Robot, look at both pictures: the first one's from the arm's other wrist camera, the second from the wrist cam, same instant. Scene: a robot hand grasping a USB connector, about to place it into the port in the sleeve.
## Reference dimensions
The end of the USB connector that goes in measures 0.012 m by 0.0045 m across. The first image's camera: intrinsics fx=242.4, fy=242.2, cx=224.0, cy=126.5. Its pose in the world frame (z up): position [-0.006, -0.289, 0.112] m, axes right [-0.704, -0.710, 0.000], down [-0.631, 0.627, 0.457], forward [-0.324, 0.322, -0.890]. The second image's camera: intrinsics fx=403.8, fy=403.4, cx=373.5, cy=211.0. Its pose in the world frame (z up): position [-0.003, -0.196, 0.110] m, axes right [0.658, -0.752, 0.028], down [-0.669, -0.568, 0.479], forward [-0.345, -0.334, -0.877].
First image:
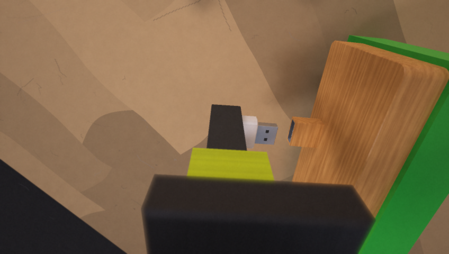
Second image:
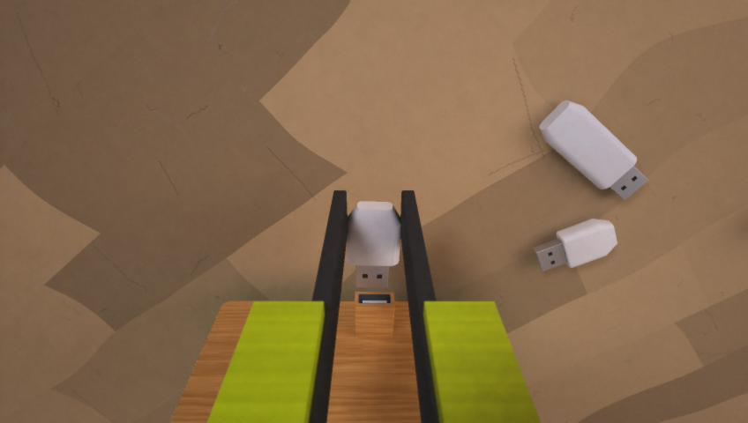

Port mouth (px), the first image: (291, 131)
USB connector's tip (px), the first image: (275, 134)
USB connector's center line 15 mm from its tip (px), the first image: (249, 132)
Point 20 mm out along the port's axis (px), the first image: (257, 128)
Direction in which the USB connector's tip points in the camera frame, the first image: [0.99, 0.07, 0.08]
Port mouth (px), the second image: (374, 298)
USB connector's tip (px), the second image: (371, 284)
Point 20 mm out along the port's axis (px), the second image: (376, 257)
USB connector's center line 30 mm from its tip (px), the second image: (374, 216)
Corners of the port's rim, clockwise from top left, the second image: (358, 294), (390, 294), (391, 303), (358, 303)
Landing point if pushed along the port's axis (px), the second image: (371, 303)
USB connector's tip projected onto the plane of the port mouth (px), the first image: (291, 135)

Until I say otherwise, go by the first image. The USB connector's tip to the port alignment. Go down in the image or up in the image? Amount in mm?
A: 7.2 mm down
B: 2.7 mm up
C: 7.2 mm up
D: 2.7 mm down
B

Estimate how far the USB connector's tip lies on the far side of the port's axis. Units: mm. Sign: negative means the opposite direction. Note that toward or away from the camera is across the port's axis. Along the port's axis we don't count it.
-2.0

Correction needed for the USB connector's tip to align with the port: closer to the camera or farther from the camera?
Farther

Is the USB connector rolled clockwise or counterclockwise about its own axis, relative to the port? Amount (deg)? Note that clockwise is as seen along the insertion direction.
Clockwise, 2 degrees

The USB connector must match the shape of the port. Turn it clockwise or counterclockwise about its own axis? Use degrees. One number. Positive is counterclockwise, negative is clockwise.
2

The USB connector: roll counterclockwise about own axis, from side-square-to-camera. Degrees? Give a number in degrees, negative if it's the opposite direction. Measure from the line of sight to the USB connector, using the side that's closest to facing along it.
-30

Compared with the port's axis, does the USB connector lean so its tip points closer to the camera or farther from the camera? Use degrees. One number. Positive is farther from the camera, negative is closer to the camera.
2
